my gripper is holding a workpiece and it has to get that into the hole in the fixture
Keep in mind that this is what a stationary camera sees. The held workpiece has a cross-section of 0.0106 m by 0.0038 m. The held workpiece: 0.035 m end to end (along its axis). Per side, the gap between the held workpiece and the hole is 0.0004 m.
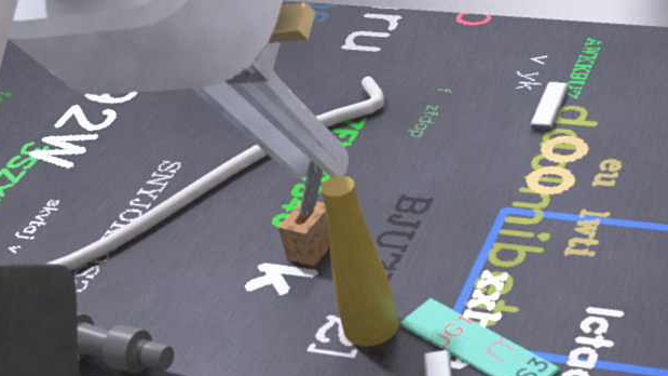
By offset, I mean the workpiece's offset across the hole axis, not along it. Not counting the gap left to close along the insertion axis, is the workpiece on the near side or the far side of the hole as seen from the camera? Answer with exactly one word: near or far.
near

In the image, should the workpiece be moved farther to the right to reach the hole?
No

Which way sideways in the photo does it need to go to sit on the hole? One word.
left

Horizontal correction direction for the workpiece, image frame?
left

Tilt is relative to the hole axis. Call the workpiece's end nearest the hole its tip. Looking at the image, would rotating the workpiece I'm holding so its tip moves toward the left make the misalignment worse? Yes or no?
Yes

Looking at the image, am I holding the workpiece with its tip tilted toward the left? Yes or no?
Yes

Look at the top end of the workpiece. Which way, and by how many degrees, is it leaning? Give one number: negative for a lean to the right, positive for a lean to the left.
-19.0°

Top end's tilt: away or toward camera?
toward

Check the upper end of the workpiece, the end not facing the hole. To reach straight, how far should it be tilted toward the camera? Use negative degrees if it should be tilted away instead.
-8.8°

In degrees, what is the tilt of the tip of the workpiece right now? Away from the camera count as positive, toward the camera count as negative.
+8.8°
